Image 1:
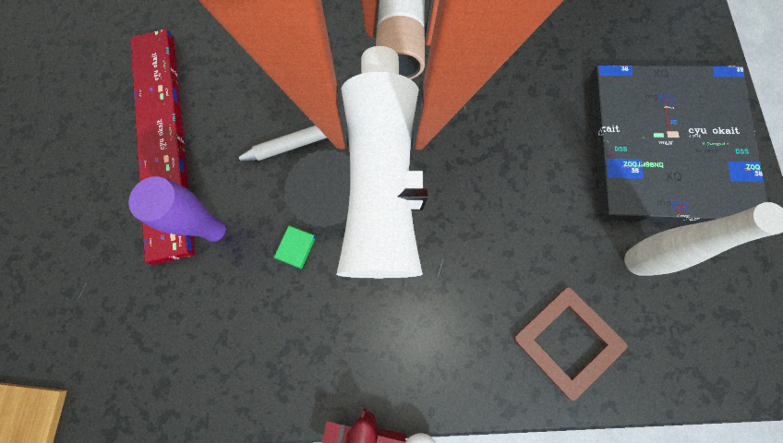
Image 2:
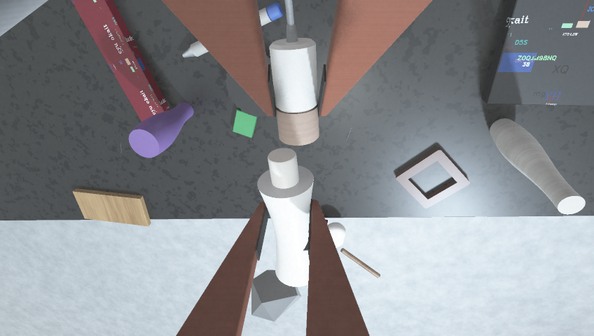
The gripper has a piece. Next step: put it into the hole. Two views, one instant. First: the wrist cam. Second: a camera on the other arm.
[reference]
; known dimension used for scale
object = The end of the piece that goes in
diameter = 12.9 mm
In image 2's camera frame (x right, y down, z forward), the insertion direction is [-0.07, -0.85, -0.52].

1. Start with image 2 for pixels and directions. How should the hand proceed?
Swing the piece's tail end 2.1° nearer to the camera, pivoting on its tip. Move the piece 8.6 mm to the right and 9.6 mm further from the camera. Then slide it straight in.
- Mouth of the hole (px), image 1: [399, 67]
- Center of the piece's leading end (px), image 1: [380, 56]
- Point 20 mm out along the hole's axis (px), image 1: [398, 115]
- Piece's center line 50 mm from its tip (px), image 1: [379, 194]
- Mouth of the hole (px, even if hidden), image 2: [299, 136]
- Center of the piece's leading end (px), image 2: [281, 154]
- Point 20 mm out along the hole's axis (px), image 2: [301, 172]
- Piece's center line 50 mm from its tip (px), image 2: [293, 234]
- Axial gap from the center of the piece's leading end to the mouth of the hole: 3.5 mm
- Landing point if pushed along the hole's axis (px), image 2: [281, 147]
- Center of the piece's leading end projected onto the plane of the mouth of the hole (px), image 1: [380, 48]

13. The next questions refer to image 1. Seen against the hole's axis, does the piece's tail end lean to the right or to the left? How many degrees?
Right, 1.5°

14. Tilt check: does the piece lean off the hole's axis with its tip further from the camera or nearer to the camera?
Nearer

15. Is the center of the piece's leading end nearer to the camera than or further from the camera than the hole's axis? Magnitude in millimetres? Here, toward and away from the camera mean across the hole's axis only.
Nearer, 10.7 mm

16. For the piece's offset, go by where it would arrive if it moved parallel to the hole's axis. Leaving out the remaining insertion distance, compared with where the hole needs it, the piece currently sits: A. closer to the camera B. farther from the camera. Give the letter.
A
